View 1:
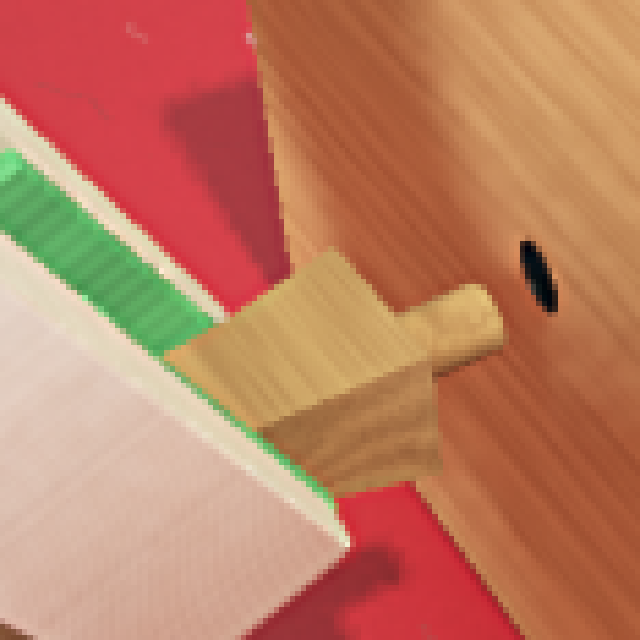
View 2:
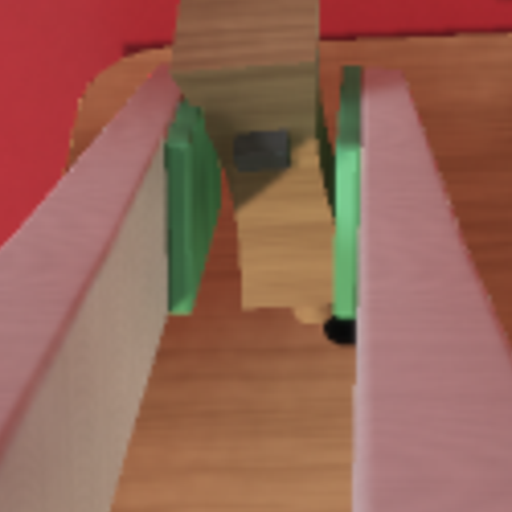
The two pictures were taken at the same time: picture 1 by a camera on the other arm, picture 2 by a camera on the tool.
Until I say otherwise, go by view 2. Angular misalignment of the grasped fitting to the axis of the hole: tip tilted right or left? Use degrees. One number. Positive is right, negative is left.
3.1
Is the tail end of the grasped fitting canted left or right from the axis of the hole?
left
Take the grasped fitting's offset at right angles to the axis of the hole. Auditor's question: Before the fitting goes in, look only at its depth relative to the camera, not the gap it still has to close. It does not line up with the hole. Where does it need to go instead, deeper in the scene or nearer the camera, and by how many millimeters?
Deeper in the scene, 1 mm
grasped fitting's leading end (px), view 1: [487, 316]
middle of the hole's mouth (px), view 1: [538, 277]
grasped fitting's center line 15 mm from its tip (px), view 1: [301, 398]
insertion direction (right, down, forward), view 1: [0.84, -0.37, 0.40]
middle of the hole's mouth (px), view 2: [348, 325]
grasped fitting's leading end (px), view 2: [315, 306]
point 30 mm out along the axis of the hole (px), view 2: [326, 157]
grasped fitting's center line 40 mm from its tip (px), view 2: [255, 62]
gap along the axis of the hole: 6 mm
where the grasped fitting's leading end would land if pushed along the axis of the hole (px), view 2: [320, 337]
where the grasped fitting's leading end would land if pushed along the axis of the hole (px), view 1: [560, 287]
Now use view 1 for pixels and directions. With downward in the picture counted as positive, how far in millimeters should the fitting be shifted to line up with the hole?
-1 mm
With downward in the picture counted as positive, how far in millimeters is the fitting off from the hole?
+1 mm
